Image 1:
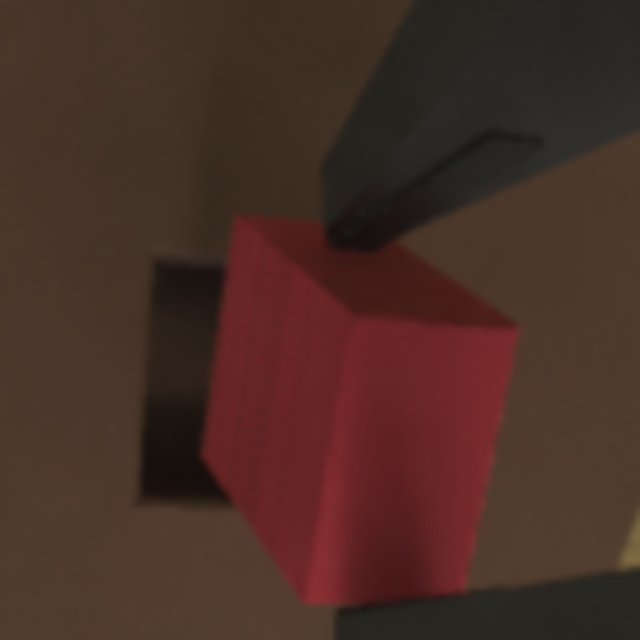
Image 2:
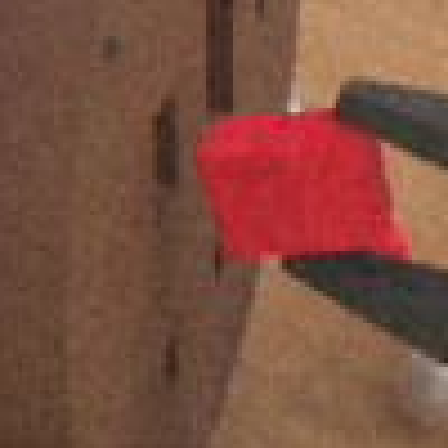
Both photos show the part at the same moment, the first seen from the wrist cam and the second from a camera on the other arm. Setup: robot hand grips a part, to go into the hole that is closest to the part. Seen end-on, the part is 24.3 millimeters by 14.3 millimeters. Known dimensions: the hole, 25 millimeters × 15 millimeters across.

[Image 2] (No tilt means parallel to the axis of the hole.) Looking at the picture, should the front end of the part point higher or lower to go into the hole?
higher

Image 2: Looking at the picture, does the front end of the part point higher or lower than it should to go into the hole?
lower

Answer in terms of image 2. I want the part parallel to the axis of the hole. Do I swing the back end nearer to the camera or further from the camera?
Further

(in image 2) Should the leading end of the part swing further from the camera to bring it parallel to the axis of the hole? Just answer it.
No

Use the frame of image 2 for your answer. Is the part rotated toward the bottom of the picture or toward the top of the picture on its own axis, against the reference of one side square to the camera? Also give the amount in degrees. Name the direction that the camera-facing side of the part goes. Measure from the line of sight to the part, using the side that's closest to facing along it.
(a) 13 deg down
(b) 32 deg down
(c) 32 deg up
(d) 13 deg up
b
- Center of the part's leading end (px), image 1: (285, 341)
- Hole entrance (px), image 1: (217, 382)
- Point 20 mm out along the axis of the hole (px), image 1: (283, 393)
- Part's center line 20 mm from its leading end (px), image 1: (353, 409)
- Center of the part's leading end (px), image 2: (216, 190)
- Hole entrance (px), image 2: (166, 154)
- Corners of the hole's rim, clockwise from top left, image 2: (176, 83), (178, 185), (157, 225), (154, 120)
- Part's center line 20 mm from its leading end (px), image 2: (311, 181)
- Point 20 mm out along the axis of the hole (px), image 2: (262, 169)
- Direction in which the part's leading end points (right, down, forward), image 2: [-0.96, 0.09, 0.27]
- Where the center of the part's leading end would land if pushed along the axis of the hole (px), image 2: (162, 182)
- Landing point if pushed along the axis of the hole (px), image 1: (248, 338)
